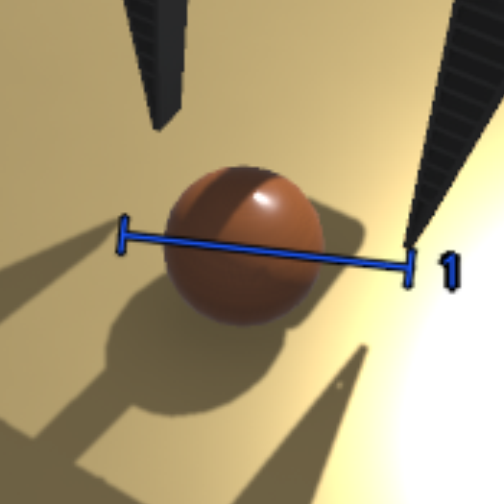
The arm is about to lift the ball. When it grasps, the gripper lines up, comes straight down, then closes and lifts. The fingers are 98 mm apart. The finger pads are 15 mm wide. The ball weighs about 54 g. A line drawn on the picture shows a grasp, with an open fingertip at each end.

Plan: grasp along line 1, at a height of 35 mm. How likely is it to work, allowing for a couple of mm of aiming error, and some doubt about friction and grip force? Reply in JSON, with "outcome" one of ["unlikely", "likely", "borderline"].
{"outcome": "likely"}
